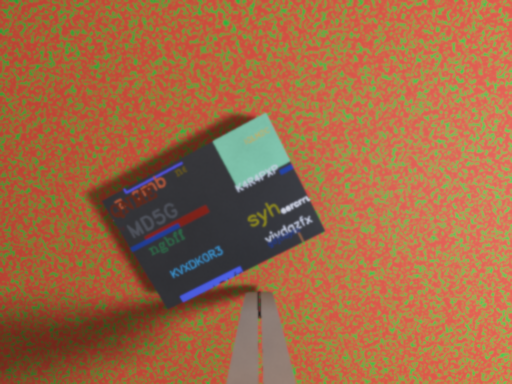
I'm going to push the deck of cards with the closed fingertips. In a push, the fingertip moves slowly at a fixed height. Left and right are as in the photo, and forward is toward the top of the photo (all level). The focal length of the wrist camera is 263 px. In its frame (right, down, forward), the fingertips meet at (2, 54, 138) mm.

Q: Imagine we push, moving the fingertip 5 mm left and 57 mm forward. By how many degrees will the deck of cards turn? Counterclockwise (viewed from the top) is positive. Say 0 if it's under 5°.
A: 31
